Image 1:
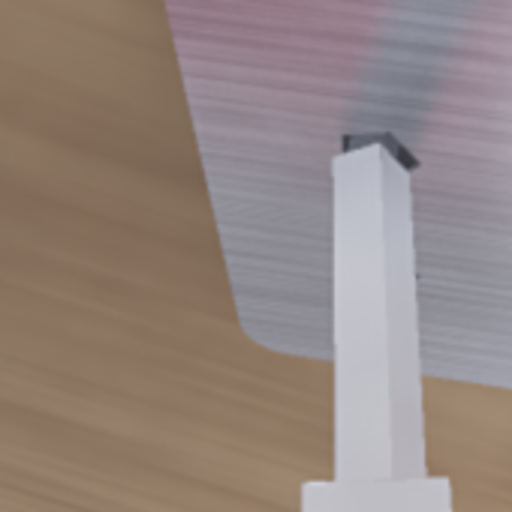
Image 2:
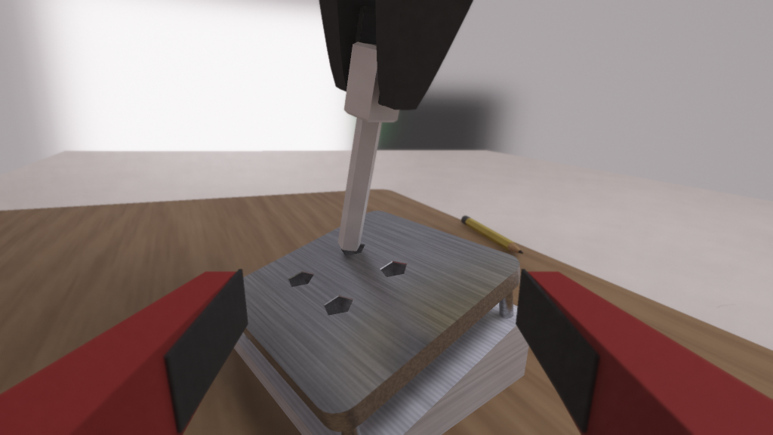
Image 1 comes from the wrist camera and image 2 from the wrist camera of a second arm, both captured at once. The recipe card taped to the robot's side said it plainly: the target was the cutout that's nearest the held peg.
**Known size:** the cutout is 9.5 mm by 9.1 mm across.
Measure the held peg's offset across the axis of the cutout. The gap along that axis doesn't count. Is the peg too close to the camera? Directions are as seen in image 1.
No.
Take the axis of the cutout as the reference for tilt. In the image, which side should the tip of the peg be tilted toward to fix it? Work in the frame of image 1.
Right
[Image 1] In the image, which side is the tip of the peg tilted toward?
Left
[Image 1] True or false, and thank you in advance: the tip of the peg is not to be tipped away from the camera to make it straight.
True
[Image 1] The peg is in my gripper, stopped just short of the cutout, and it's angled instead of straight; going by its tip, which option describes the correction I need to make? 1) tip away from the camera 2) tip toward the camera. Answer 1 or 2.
2
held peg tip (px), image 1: (368, 174)
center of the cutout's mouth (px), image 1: (376, 158)
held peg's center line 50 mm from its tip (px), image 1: (377, 502)
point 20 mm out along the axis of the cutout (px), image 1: (343, 305)
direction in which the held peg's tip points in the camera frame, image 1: [-0.04, -0.81, 0.58]
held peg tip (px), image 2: (349, 246)
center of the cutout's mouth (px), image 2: (353, 248)
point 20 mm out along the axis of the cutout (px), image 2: (342, 204)
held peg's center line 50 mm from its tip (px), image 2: (369, 123)
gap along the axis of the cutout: 1.6 mm
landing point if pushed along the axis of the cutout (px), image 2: (349, 249)
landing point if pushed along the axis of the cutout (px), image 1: (370, 163)
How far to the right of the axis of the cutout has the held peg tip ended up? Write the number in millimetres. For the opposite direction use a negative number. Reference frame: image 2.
-1.4
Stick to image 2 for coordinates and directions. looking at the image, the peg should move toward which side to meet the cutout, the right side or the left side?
the right side
